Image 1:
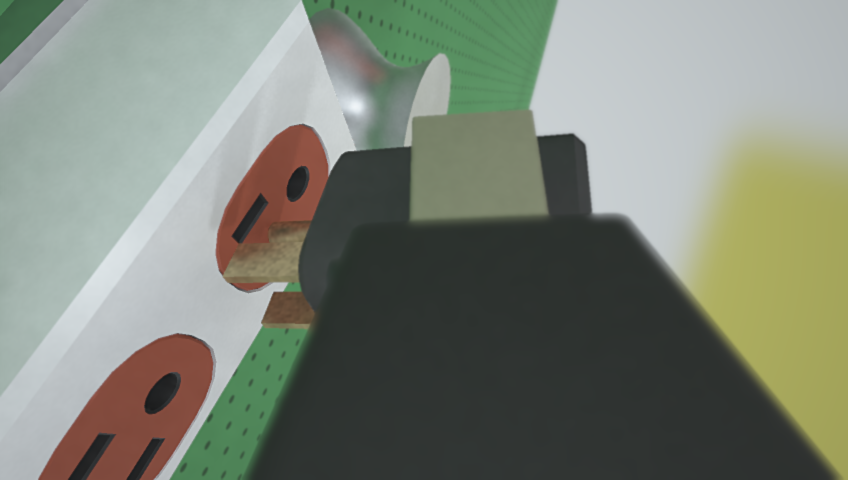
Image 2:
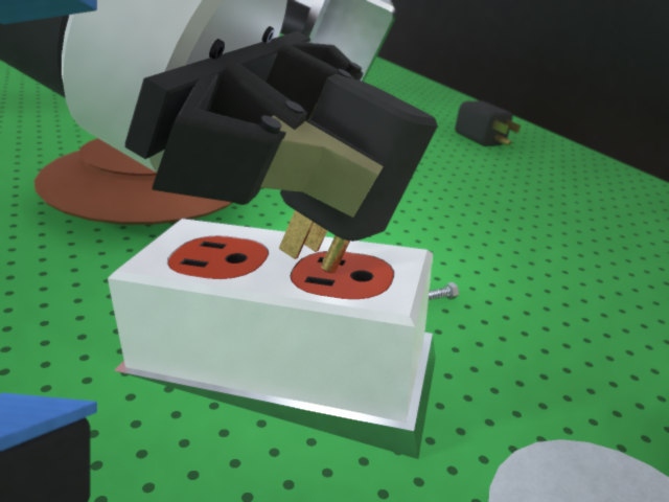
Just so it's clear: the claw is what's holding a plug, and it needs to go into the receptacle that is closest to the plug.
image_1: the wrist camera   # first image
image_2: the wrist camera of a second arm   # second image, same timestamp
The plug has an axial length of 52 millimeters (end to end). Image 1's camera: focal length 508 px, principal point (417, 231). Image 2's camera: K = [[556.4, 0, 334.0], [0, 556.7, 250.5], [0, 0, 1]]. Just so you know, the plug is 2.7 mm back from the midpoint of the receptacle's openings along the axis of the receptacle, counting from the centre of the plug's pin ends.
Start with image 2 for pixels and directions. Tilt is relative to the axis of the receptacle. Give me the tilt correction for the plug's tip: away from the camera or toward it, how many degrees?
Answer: Away from the camera, 4°
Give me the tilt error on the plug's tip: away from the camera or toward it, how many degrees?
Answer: Toward the camera, 4°
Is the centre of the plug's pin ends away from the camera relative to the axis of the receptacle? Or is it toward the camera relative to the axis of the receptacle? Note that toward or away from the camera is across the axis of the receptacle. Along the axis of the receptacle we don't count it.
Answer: away
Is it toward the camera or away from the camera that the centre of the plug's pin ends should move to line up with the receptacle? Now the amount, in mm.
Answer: toward, 3 mm
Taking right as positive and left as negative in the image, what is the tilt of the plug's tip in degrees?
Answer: -23°
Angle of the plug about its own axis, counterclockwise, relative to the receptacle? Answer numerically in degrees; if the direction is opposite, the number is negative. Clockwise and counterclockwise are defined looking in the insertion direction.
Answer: -15
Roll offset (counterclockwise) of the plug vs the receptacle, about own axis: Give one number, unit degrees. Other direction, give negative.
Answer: -15
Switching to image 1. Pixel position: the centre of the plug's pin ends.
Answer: (261, 262)
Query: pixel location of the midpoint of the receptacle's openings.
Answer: (280, 210)
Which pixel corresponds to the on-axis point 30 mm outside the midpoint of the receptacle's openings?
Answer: (435, 277)
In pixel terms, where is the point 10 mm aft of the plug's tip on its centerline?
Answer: (316, 261)
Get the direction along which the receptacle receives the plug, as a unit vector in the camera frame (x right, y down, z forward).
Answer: [-0.89, -0.37, 0.26]
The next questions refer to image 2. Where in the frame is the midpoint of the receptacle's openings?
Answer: (342, 273)
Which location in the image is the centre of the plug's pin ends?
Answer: (311, 259)
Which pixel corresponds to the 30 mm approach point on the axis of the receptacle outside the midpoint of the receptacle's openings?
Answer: (344, 176)
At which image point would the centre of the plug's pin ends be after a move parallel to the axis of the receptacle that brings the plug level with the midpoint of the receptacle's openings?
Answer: (312, 267)
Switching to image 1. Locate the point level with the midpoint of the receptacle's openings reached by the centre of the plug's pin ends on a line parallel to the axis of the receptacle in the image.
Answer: (248, 255)
